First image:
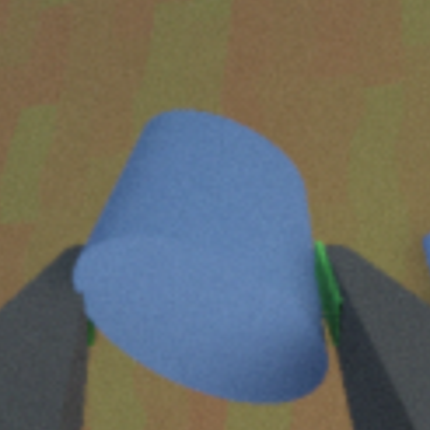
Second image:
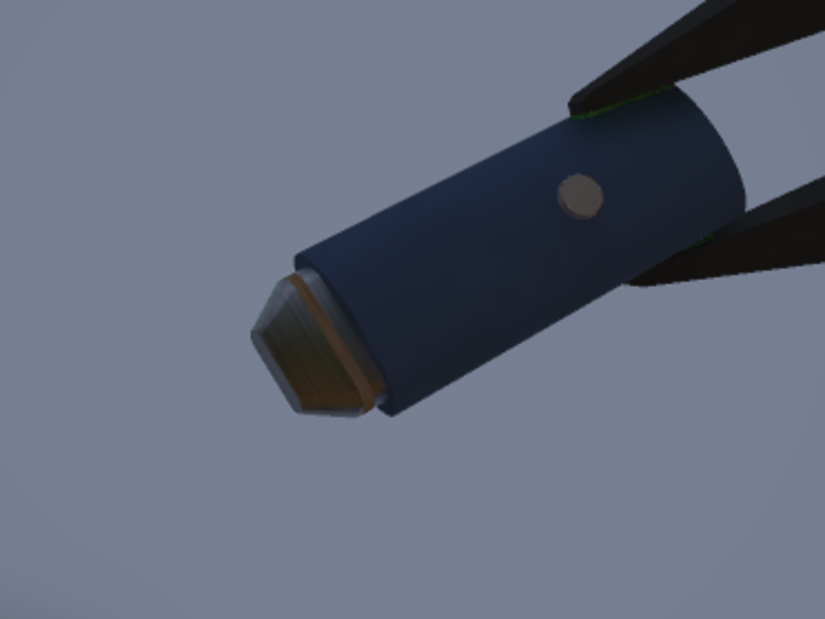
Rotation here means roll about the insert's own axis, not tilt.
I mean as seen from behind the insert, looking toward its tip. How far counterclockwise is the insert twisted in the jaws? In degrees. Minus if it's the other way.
-26
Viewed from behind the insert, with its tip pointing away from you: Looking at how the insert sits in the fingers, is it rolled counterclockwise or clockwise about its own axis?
Clockwise
